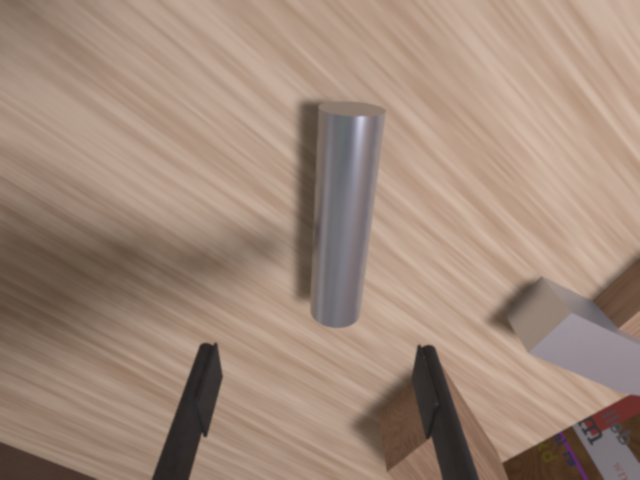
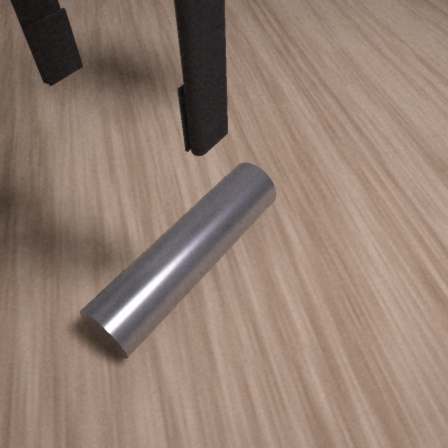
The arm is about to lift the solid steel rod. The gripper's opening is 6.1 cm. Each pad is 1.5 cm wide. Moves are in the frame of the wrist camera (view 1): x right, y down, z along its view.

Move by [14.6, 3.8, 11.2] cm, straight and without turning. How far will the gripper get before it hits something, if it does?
About 15.3 cm

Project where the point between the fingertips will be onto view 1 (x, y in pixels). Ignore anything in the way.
[562, 367]

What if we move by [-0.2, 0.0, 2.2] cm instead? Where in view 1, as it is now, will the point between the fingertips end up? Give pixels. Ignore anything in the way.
[313, 342]

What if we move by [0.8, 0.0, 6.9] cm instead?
[334, 317]

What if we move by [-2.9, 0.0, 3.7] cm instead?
[248, 333]

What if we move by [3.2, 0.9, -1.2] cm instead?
[428, 405]

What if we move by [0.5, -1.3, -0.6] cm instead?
[333, 323]

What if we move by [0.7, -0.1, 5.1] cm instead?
[333, 324]

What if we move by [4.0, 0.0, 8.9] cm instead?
[393, 310]

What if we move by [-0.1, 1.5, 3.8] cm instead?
[315, 369]
